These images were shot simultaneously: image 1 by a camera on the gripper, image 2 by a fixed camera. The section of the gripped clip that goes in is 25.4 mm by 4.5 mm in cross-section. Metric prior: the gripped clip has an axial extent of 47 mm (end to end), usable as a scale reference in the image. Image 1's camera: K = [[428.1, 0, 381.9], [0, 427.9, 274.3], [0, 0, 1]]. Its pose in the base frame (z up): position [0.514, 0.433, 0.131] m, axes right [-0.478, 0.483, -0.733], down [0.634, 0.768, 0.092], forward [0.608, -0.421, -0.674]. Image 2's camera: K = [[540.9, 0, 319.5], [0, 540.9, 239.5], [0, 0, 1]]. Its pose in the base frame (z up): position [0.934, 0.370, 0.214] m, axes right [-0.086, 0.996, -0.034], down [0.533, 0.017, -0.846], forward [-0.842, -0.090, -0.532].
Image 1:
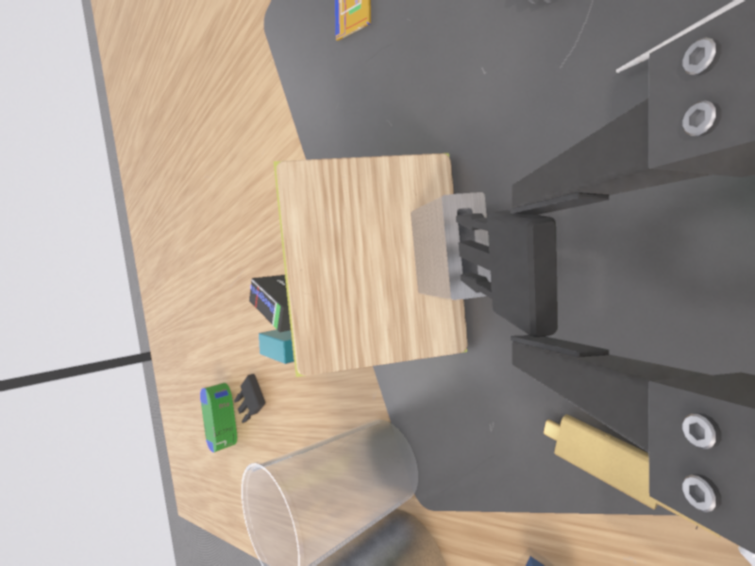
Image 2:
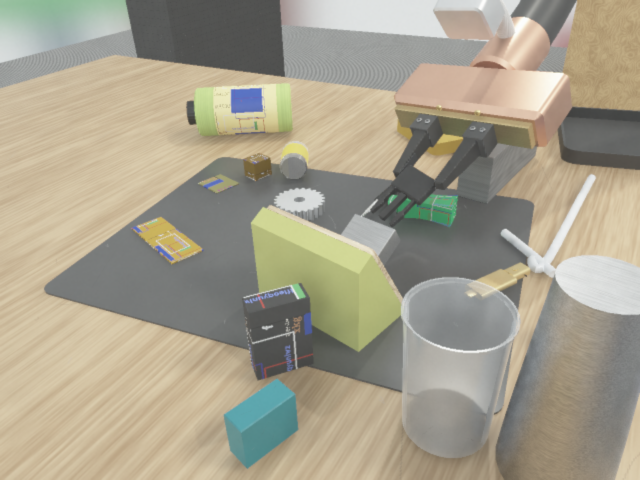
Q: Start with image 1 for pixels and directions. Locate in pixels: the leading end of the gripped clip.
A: (464,248)
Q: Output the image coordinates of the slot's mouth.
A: (467,245)
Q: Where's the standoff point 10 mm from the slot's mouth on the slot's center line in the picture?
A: (479,244)
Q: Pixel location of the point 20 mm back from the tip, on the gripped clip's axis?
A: (491,258)
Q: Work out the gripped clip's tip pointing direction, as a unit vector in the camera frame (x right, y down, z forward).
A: [-0.22, -0.22, 0.95]
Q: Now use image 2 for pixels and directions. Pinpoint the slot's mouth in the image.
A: (377,227)
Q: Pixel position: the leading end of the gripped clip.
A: (381,218)
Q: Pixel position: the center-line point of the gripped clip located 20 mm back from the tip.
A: (399,199)
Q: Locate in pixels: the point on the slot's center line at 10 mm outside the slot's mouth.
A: (384,216)
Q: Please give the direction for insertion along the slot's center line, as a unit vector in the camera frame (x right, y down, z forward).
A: [-0.56, 0.79, -0.26]
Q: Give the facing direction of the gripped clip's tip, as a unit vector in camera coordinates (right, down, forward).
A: [-0.70, 0.70, -0.13]
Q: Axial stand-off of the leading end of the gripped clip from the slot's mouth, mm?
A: 6 mm
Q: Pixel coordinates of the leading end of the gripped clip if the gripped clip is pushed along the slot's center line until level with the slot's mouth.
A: (376,224)
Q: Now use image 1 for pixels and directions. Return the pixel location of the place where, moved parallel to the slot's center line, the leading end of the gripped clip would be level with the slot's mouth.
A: (457,248)
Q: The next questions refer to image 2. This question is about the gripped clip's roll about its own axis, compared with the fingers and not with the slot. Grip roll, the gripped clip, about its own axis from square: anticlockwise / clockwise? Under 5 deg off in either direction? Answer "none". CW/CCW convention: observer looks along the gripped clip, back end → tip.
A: Anticlockwise
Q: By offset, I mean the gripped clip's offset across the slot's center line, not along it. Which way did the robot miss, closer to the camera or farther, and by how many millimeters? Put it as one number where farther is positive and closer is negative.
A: -4 mm
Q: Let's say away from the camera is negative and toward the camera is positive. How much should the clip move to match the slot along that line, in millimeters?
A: -4 mm
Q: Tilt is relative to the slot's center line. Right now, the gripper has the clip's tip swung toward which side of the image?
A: Left
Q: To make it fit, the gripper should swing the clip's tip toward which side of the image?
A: Right
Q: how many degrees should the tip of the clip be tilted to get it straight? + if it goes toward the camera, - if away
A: +7°
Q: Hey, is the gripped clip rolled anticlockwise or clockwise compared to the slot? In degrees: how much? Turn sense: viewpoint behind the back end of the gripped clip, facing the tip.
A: Anticlockwise, 4 deg
